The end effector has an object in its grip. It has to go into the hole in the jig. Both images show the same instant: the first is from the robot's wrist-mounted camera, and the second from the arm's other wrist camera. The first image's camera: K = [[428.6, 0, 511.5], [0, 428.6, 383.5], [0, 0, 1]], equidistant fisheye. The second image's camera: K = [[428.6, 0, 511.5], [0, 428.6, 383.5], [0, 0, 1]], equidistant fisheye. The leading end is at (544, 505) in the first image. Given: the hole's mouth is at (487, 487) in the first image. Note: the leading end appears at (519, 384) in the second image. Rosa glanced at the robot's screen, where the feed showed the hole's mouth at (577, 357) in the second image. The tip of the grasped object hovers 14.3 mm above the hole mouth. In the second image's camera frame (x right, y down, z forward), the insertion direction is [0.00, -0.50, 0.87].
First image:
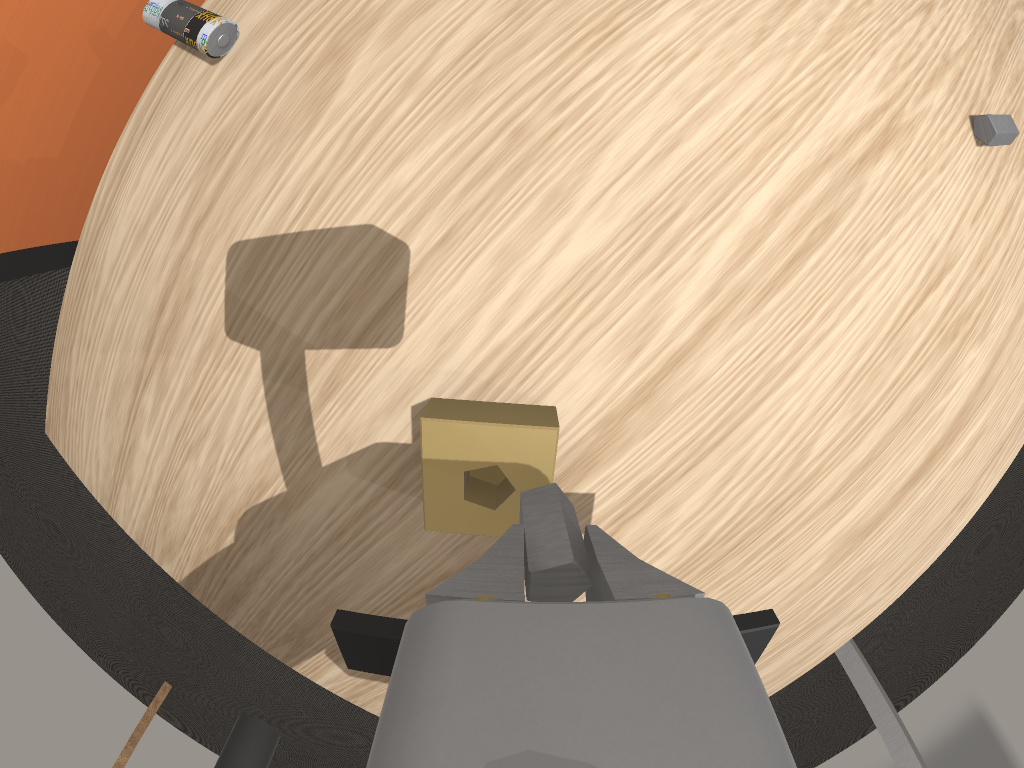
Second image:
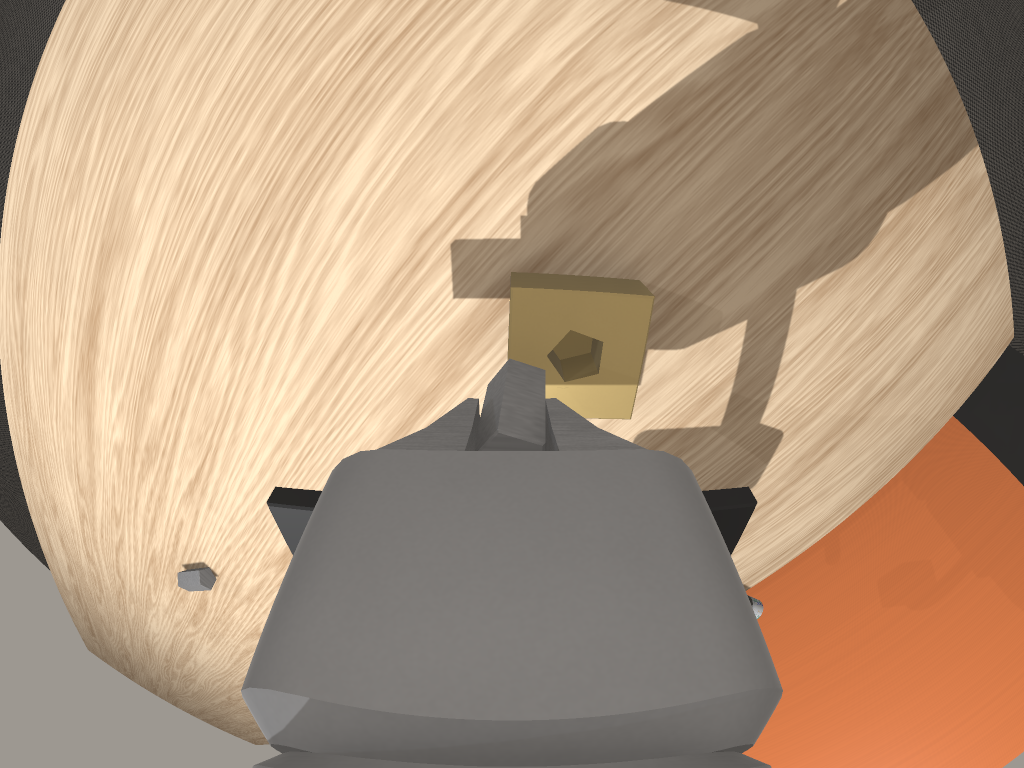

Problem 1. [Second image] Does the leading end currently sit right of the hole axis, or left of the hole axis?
left
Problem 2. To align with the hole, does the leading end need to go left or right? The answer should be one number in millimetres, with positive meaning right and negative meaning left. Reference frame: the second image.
20.6
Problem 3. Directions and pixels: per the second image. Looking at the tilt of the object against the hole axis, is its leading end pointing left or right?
right
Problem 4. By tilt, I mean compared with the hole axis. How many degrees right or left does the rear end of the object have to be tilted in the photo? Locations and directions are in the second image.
4° right.
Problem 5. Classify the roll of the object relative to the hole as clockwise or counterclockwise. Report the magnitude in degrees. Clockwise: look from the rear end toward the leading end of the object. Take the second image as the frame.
counterclockwise, 2 deg
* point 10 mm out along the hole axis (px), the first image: (484, 503)
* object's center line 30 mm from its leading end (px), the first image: (554, 565)
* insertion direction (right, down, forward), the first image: [0.03, -0.33, 0.95]
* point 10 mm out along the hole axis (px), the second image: (581, 370)
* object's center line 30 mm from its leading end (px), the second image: (513, 441)
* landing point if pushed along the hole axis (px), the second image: (518, 364)
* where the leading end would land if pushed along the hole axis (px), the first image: (542, 483)
